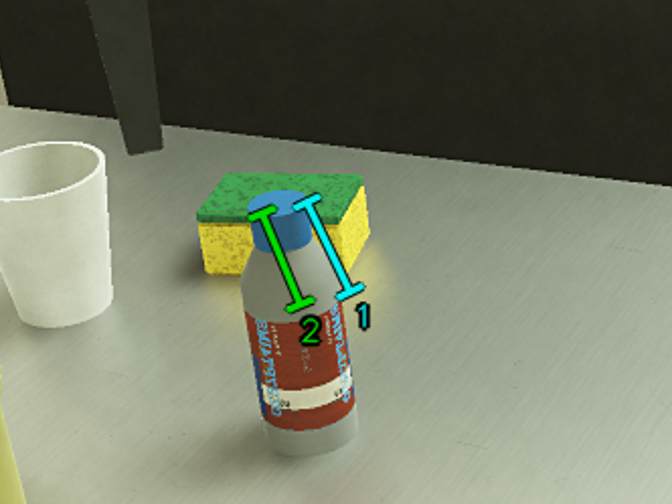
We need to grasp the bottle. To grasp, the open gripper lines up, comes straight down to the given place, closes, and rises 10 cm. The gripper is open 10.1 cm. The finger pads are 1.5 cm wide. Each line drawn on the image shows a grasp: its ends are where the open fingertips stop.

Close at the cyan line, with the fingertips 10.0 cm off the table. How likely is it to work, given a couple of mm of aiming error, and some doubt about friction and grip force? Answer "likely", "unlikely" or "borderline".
unlikely
